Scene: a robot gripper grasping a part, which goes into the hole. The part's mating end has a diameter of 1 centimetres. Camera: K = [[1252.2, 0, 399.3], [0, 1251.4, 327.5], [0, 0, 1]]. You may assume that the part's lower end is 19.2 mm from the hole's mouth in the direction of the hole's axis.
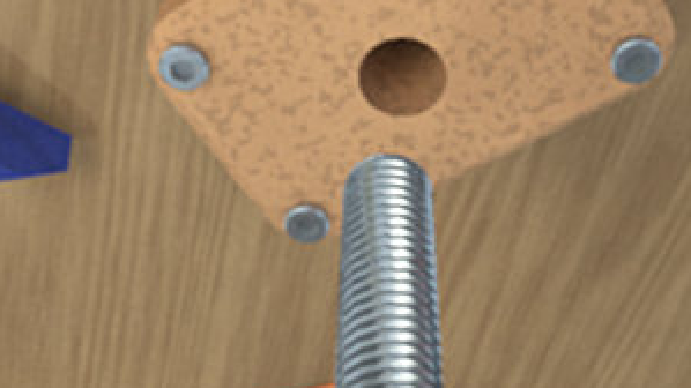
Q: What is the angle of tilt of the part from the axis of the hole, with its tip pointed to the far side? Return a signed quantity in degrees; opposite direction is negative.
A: 0

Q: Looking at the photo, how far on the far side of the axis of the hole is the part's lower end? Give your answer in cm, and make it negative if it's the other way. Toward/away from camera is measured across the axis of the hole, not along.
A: +0.30

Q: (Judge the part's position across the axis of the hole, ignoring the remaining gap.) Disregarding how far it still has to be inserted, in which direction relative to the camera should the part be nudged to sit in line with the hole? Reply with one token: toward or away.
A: toward
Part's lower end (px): (387,188)
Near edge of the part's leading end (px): (388,151)
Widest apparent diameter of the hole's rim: 89 px
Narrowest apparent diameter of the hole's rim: 79 px
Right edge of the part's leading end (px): (431,189)
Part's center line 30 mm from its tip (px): (388,372)
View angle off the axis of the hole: 29°
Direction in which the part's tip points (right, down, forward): [-0.01, -0.64, 0.76]
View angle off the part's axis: 34°
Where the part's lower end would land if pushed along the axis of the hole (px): (390,99)
